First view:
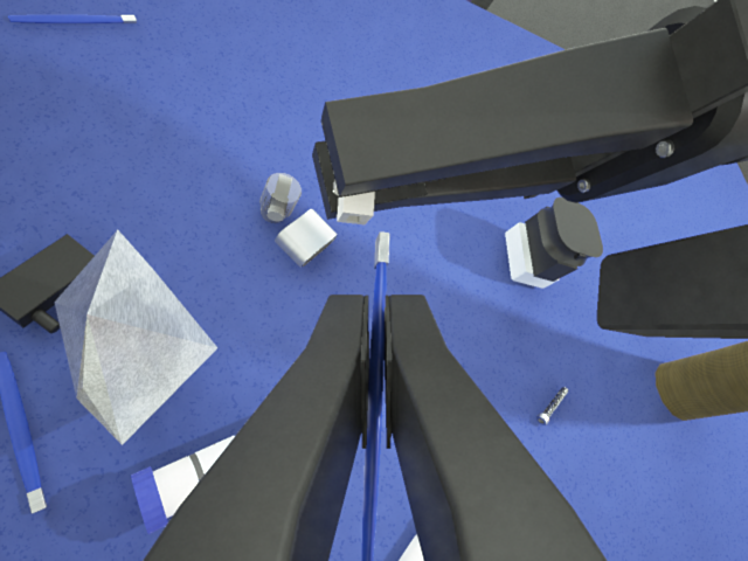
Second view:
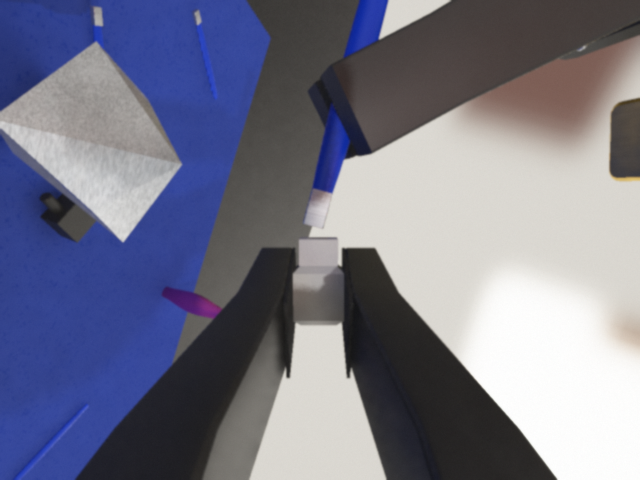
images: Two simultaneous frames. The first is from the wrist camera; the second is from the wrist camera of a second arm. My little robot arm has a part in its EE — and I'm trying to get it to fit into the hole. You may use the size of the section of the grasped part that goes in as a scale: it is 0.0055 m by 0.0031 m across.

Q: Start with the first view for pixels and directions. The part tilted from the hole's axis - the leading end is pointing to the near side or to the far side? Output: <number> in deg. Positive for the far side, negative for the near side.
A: 16

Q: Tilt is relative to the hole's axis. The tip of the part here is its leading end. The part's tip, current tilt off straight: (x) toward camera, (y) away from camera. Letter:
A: y

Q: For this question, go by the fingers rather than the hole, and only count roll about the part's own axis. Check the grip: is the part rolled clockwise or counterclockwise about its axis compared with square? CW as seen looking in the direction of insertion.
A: clockwise

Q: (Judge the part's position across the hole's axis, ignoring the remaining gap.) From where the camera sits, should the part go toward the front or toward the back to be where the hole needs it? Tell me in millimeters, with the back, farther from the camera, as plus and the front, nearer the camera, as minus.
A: -3 mm

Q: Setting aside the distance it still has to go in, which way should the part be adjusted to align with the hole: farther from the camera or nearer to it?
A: Nearer

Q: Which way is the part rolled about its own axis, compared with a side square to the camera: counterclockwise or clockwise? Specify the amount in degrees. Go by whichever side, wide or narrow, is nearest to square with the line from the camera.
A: Can't tell exactly from this view: probably between 20° clockwise and 9° counterclockwise. A closer look or another angle would help.
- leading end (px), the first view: (382, 236)
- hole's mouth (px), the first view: (354, 218)
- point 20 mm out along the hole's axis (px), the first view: (349, 290)
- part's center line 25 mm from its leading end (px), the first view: (378, 320)
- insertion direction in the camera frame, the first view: [0.06, -0.99, 0.12]
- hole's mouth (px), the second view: (318, 238)
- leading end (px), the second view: (312, 226)
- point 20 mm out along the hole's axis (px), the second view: (318, 166)
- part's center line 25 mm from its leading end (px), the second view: (338, 131)
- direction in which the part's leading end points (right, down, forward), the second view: [-0.26, 0.96, 0.03]
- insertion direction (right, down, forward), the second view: [0.00, 1.00, 0.09]
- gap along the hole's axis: 4 mm
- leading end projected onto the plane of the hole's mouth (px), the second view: (312, 241)
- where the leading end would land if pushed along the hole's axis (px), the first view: (383, 223)

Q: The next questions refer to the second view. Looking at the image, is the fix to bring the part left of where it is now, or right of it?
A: The fix is to bring it right.

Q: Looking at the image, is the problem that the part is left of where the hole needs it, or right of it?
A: It's left of it.

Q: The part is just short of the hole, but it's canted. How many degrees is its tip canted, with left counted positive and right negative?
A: +15°

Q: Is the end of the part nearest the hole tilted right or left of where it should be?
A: left

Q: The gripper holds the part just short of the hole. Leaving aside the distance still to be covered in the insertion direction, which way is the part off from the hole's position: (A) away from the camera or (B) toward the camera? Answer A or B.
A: B

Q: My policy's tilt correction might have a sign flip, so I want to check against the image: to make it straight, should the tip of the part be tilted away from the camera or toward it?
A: The tip should be tilted away from the camera.

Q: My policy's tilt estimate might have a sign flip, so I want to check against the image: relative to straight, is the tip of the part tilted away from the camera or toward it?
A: The tip is tilted toward the camera.
